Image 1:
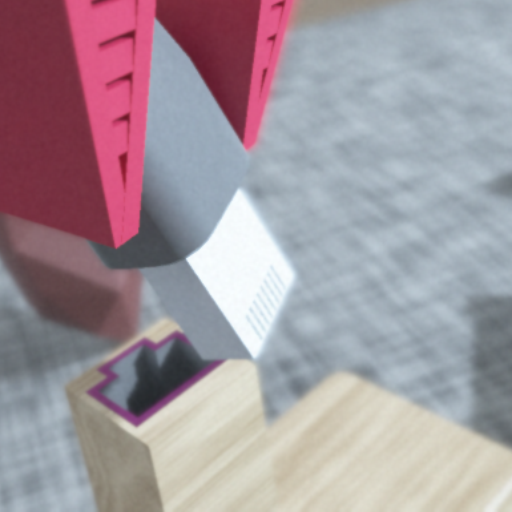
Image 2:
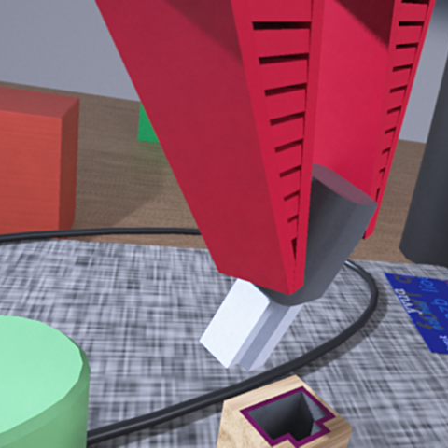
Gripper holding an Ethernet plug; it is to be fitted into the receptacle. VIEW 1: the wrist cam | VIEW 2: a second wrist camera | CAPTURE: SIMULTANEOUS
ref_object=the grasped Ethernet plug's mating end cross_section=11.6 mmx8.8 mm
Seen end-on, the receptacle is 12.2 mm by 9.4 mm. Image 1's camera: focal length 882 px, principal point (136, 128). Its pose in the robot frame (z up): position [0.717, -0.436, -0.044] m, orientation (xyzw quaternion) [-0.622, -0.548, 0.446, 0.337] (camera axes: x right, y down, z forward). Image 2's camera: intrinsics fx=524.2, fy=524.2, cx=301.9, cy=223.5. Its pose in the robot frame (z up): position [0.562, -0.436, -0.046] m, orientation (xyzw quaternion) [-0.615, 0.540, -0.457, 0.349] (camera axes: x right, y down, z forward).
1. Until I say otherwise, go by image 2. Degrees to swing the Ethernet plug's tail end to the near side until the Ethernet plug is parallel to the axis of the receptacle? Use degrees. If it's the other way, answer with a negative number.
3

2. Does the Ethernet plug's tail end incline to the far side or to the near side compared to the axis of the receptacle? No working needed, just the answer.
far side

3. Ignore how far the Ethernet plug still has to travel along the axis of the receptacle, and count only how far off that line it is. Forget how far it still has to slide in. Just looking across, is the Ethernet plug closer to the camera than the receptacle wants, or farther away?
farther away

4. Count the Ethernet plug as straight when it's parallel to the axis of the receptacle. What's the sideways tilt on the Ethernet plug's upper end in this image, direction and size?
Right, 20°

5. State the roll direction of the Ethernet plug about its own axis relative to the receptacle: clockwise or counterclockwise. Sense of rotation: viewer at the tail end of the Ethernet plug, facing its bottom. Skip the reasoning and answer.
counterclockwise

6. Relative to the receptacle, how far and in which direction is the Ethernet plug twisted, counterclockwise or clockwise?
It's twisted 18° counterclockwise.
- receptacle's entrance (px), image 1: (158, 375)
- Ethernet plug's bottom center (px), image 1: (250, 318)
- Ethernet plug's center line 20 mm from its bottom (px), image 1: (153, 174)
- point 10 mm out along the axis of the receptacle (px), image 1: (142, 302)
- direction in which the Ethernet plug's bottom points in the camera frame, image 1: [0.52, 0.78, 0.36]
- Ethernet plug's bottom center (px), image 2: (232, 347)
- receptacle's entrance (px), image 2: (288, 413)
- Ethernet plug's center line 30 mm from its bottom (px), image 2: (325, 203)
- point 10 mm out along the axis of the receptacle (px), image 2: (299, 365)
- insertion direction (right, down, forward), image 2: [-0.18, 0.92, 0.34]
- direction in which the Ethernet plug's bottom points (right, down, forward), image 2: [-0.52, 0.82, 0.26]
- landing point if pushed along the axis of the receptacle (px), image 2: (225, 388)
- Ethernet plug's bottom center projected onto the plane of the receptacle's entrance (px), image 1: (261, 383)
